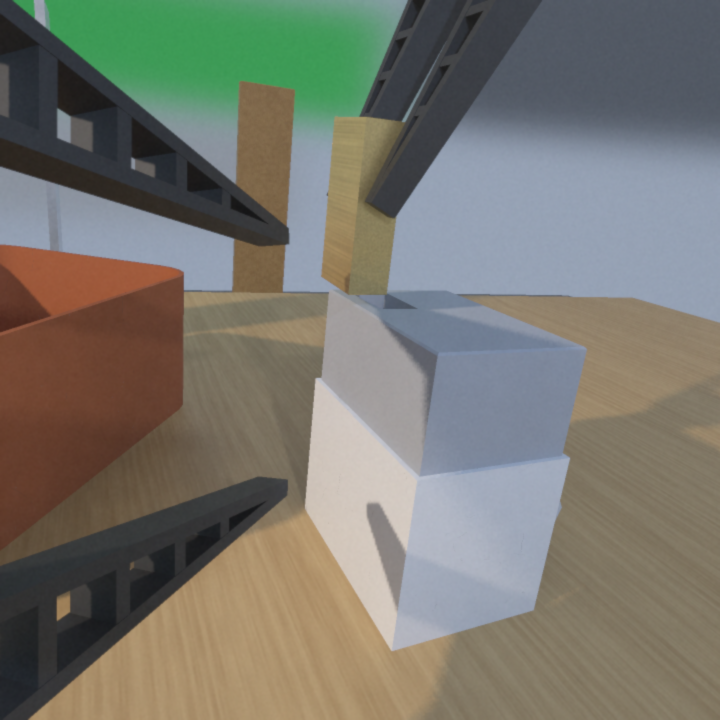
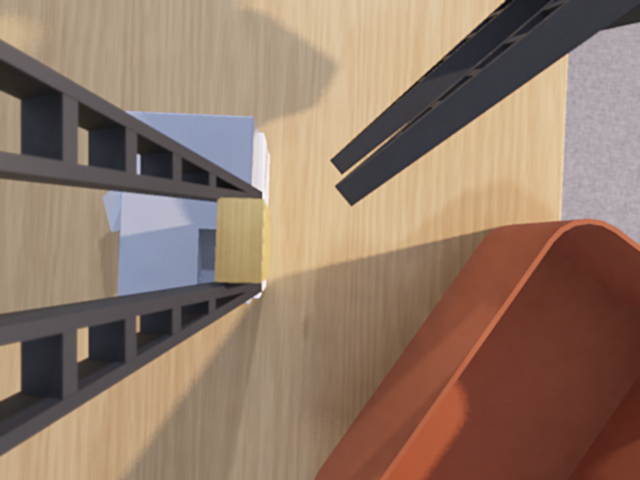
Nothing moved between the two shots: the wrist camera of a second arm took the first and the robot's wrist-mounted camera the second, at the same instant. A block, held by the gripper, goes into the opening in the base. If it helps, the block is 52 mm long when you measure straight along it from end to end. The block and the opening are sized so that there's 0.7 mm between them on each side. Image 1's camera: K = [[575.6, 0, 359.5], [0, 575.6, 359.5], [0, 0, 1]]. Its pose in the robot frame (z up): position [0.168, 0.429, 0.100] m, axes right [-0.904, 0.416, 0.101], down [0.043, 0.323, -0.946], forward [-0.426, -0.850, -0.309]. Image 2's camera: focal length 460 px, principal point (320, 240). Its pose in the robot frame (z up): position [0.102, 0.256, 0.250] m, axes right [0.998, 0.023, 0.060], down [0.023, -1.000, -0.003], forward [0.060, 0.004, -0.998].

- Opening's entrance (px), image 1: (382, 300)
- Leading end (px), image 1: (352, 285)
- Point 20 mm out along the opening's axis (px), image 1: (389, 244)
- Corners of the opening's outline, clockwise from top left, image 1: (349, 292), (385, 292), (418, 308), (379, 309)
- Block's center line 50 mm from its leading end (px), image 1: (369, 127)
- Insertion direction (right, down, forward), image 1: [-0.10, 0.95, 0.31]
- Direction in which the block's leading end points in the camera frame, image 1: [-0.11, 0.93, 0.34]
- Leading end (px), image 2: (252, 245)
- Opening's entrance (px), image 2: (216, 260)
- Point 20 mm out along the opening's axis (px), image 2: (207, 262)
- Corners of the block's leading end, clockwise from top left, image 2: (236, 214), (270, 215), (269, 275), (234, 275)
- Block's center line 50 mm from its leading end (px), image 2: (240, 240)
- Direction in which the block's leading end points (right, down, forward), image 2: [-0.07, 0.04, 1.00]
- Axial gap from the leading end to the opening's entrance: 6.6 mm
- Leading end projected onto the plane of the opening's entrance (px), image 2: (254, 245)
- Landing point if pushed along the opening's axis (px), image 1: (350, 304)
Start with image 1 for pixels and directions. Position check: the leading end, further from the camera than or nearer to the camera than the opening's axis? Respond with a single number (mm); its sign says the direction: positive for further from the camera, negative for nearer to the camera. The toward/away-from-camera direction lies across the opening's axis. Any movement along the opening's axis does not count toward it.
-12.9
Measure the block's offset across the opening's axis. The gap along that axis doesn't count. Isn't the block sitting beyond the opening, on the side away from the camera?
No
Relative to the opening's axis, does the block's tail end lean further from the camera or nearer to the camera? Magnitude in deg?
Nearer, 2°
